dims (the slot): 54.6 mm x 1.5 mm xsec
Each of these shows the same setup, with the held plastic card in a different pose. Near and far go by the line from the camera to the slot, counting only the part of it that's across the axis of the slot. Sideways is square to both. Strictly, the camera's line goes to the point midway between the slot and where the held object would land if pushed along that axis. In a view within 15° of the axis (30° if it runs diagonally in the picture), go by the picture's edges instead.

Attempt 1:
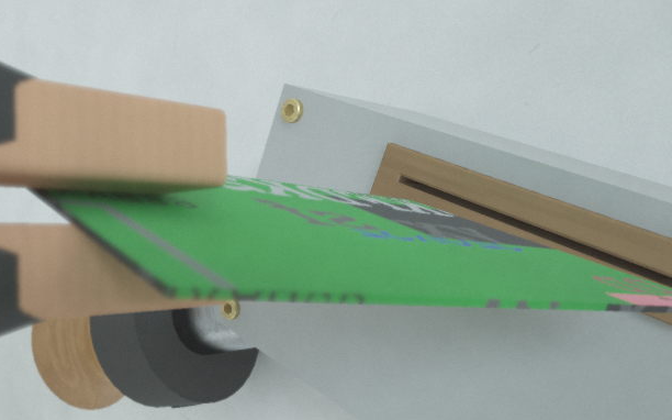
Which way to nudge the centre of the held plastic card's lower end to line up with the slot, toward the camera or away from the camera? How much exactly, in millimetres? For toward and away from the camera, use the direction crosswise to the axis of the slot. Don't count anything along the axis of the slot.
Away, 7.2 mm
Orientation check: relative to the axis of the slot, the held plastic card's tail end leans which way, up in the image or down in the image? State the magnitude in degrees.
Up, 3°
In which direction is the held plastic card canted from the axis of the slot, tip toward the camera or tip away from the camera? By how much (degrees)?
Toward, 9°

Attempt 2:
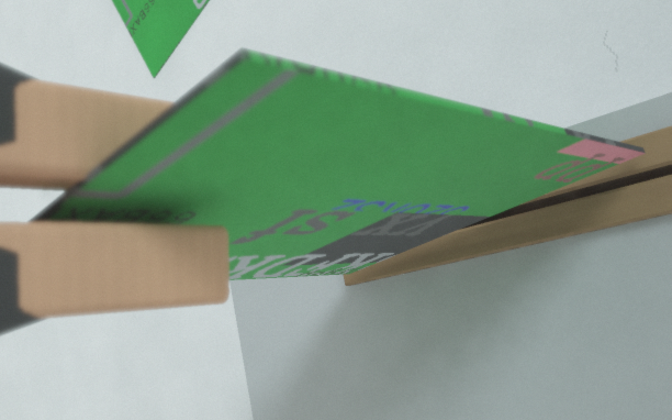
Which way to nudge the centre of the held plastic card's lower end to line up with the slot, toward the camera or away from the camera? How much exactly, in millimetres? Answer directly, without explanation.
Toward, 2.4 mm
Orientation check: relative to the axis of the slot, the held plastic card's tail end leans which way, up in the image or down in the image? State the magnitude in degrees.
0°
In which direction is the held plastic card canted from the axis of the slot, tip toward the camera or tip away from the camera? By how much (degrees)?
0°

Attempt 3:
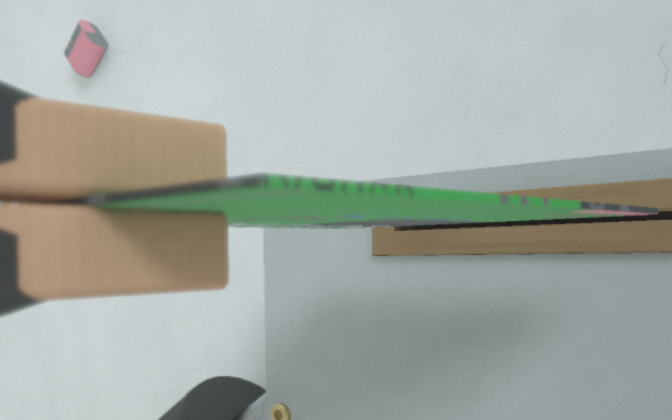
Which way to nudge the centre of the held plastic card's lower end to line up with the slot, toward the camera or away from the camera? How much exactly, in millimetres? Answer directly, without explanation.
0.0 mm
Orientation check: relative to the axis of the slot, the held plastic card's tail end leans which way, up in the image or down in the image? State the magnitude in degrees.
0°
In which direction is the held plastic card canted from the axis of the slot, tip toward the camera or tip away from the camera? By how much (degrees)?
0°

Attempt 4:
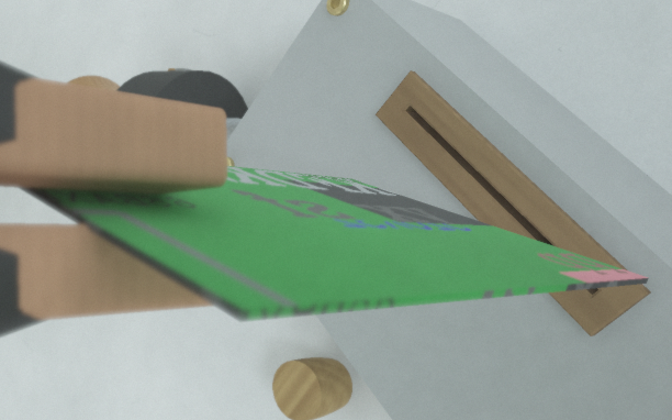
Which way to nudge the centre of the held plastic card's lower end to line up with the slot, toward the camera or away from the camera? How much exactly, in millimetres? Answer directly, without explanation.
Away, 8.9 mm
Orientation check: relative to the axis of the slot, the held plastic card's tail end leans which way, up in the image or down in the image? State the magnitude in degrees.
0°
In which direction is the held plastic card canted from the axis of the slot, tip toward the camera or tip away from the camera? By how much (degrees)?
0°

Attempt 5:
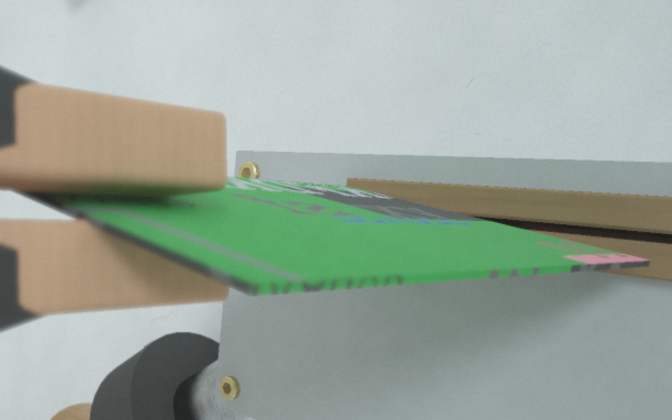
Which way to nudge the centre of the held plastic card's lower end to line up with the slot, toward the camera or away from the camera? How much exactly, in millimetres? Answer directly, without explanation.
Toward, 3.5 mm
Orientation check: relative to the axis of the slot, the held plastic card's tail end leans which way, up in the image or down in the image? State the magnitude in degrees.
0°
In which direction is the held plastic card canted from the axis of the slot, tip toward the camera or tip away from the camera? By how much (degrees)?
0°

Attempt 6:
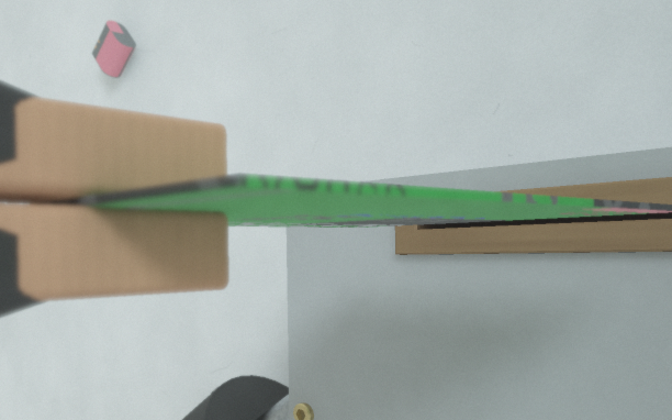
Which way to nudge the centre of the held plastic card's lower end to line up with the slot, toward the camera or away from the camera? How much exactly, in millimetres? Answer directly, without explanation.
0.0 mm
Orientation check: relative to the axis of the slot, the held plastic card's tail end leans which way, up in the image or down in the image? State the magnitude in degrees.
0°
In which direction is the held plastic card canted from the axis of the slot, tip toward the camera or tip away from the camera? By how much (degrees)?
0°

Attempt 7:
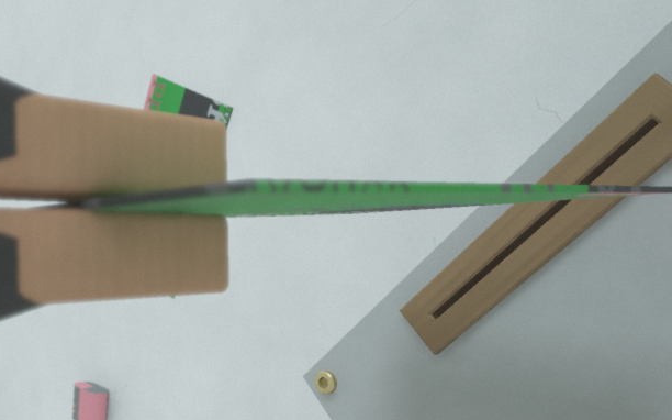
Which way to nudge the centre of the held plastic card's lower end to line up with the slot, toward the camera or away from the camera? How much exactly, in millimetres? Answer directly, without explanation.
Away, 1.3 mm
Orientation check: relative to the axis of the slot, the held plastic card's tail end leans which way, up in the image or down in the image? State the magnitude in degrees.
Down, 2°
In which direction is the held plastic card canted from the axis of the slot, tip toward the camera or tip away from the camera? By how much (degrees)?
Toward, 1°

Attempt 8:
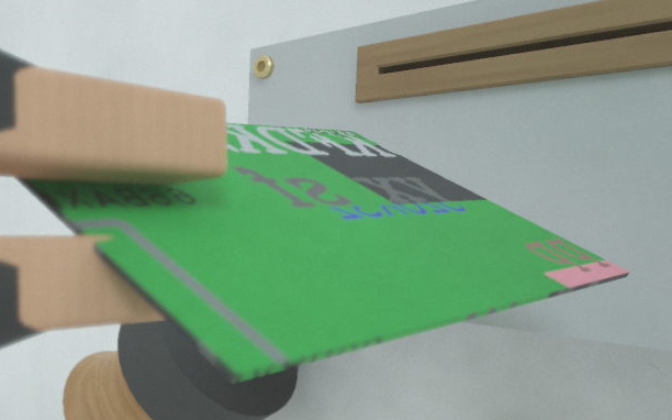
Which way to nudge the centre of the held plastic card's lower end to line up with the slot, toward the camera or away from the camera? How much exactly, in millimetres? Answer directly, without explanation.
Away, 10.7 mm
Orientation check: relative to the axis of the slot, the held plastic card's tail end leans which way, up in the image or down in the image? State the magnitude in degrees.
Down, 3°
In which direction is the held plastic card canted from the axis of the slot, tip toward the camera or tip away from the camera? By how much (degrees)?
Away, 1°
